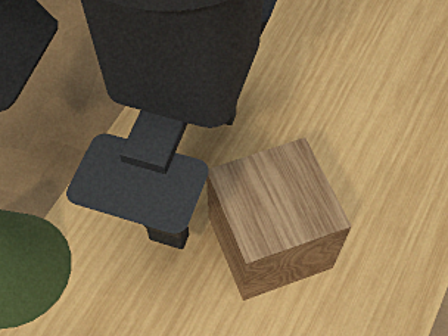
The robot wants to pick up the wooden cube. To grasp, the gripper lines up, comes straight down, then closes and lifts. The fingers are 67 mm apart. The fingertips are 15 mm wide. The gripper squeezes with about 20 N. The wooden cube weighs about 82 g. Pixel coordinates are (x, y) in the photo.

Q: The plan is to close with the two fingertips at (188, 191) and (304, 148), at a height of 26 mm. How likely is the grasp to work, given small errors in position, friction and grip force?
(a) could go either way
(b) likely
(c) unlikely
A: a
